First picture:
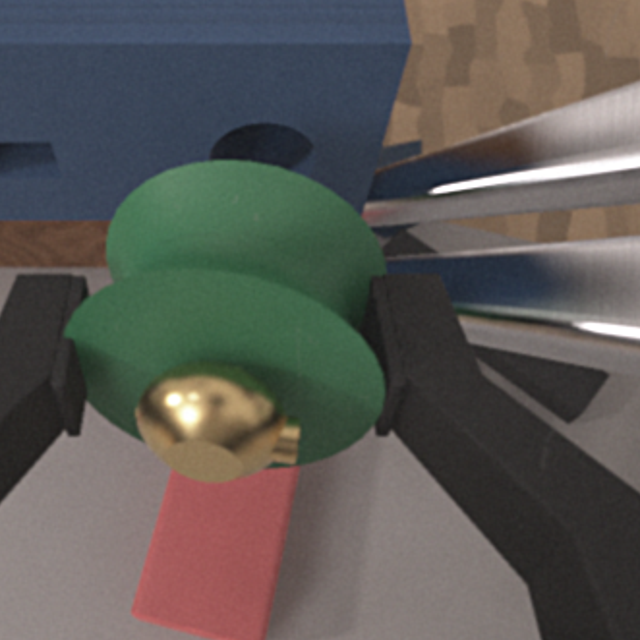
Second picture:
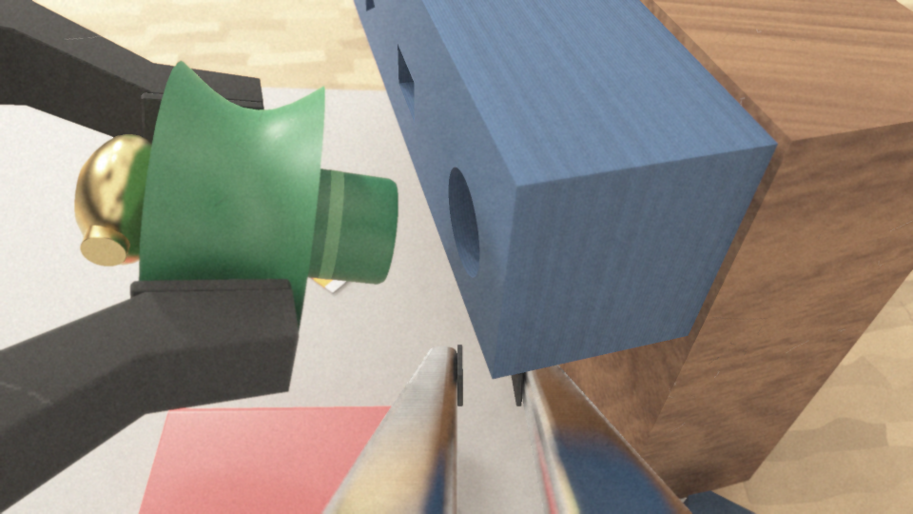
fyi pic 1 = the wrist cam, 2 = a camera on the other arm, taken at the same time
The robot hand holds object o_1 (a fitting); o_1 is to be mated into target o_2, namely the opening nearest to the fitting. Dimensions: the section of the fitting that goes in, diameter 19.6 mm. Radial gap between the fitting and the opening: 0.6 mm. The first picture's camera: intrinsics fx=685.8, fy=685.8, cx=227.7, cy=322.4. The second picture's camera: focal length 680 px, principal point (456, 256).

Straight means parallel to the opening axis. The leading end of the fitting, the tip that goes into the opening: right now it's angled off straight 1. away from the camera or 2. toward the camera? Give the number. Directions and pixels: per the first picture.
1
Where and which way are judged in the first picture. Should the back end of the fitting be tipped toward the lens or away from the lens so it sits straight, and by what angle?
Away from the lens, 14°
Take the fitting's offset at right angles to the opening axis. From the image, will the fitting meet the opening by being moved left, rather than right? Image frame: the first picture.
No
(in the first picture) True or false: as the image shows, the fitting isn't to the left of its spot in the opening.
False
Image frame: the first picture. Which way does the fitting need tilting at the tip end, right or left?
Left
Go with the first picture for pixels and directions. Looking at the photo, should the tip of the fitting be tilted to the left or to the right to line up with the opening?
To the left.
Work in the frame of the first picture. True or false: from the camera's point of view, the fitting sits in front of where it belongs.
False
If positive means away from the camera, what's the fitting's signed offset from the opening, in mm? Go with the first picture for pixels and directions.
+0.7 mm
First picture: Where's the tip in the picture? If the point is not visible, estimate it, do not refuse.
(254, 223)
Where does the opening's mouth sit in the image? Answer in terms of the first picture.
(262, 161)
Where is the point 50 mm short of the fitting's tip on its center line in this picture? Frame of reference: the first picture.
(204, 458)
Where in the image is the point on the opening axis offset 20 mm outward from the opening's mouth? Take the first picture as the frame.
(264, 248)
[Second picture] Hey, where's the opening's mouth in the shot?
(463, 222)
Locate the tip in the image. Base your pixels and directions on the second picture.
(387, 232)
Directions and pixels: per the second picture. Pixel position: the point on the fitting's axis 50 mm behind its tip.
(88, 195)
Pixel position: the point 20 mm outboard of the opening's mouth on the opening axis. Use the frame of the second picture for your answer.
(356, 241)
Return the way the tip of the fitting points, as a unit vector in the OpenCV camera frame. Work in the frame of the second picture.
[0.96, 0.11, 0.27]
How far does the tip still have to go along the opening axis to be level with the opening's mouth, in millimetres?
13.9 mm
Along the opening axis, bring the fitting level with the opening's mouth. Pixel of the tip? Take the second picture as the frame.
(460, 219)
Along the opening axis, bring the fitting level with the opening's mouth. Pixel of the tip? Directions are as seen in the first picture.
(253, 164)
